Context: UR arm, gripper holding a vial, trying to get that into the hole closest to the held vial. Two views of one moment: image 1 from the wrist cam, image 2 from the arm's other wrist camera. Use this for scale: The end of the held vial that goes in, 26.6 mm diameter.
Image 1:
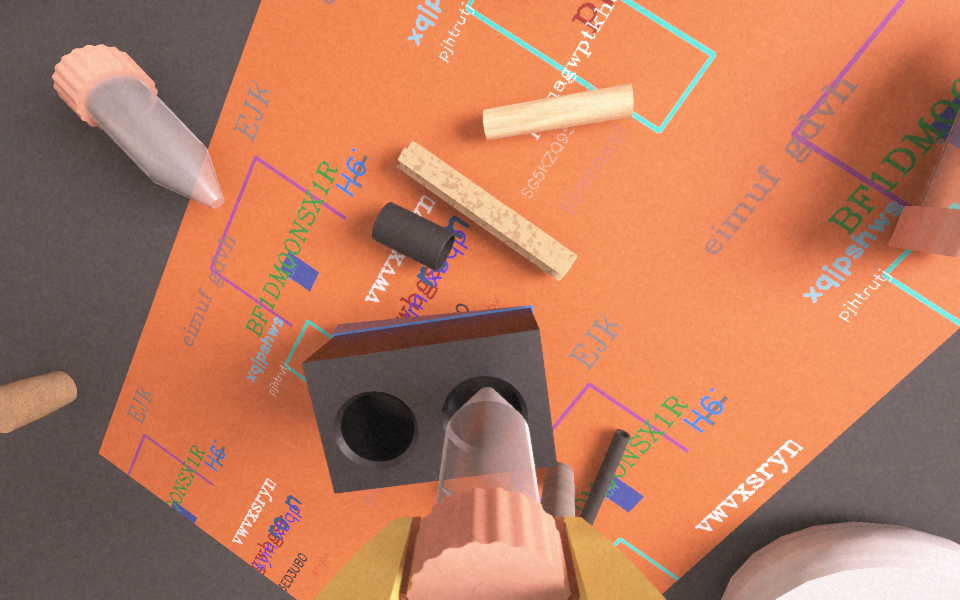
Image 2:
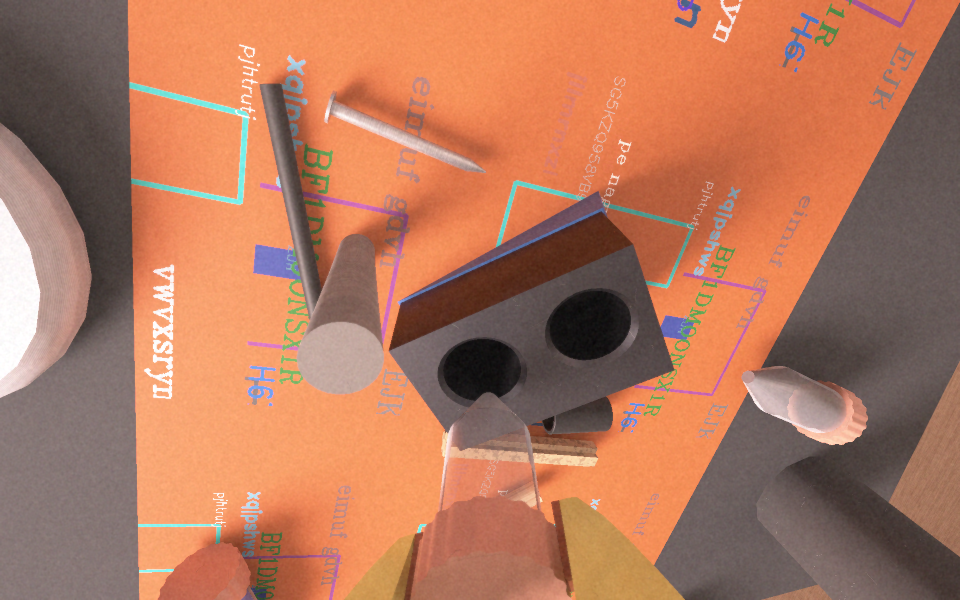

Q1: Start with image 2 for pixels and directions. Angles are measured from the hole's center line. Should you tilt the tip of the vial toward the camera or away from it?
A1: toward
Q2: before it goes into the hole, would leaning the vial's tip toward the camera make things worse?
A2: no
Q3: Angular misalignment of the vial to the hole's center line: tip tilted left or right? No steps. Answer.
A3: Right
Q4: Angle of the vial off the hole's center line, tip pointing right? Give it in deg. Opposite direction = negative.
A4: 2
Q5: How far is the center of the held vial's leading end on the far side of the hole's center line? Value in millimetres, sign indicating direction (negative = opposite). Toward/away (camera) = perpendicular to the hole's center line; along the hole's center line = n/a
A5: 9.9
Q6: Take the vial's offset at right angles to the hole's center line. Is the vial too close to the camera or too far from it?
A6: Too far
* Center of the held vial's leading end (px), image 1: (487, 394)
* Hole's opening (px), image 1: (484, 416)
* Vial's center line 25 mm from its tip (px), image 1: (487, 439)
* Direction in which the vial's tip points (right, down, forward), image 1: [0.01, -0.35, 0.94]
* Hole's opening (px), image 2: (482, 374)
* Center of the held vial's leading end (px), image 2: (488, 400)
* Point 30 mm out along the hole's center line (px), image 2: (486, 436)
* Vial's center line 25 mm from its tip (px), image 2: (488, 445)
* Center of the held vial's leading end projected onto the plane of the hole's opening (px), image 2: (488, 395)
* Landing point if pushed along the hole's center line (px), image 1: (487, 391)
